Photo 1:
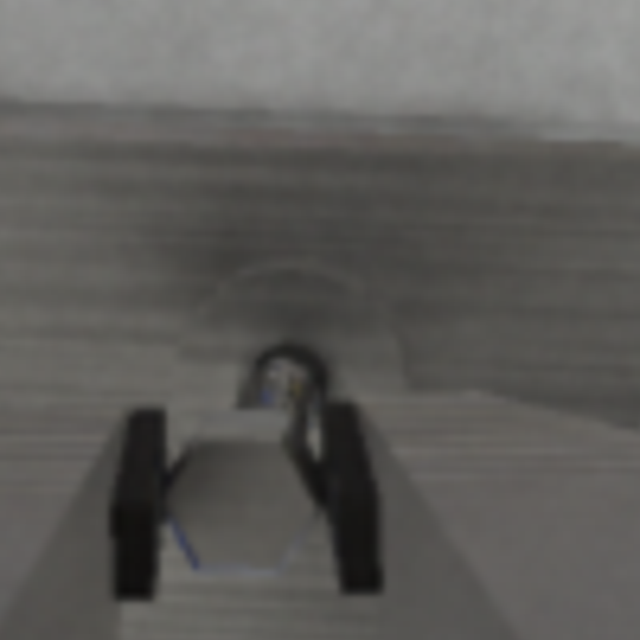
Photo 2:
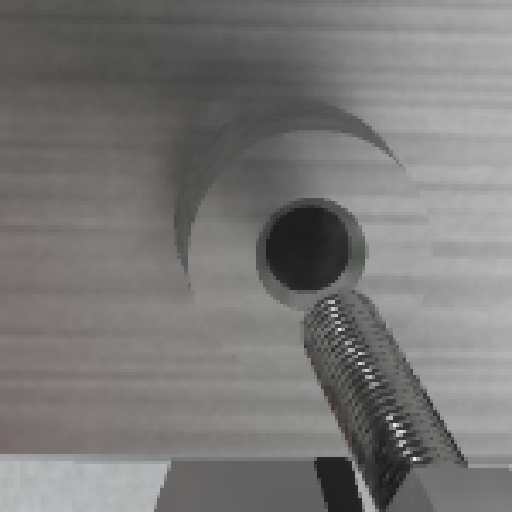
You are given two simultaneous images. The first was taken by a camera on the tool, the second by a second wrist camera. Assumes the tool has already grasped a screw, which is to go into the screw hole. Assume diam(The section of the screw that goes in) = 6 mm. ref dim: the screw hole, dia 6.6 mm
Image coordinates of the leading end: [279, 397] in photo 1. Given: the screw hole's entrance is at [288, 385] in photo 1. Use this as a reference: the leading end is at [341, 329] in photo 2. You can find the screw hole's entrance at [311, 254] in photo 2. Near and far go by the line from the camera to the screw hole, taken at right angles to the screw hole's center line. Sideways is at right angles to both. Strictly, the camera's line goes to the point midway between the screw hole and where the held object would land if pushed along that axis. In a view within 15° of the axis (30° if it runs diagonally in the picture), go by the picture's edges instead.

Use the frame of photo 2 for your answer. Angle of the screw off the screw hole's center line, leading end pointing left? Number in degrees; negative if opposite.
0
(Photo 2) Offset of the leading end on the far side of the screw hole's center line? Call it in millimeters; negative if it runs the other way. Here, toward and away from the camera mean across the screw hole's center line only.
0.9
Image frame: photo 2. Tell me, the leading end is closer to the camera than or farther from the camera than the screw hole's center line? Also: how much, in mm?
farther, 0.9 mm
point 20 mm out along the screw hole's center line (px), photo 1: [268, 441]
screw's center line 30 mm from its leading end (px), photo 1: [242, 496]
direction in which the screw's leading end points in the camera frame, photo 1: [0.08, -0.22, 0.97]
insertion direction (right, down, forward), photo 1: [0.08, -0.22, 0.97]
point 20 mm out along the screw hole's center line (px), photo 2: [380, 386]
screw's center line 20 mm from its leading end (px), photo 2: [423, 490]
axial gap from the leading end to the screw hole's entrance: 9.9 mm
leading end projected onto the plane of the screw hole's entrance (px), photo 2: [310, 268]
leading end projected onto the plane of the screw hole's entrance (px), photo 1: [289, 372]
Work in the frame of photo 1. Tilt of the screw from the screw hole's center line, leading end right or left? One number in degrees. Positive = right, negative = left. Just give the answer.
0
